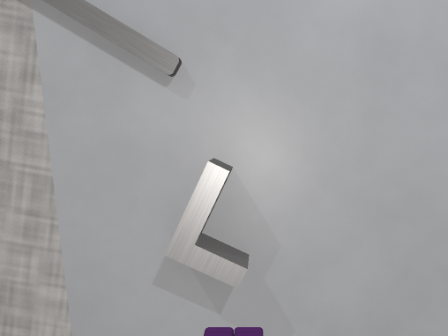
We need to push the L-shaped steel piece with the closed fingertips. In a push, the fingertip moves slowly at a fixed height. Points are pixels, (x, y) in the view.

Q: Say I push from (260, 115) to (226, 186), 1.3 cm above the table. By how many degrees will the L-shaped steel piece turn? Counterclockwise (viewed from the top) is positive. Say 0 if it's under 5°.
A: 0
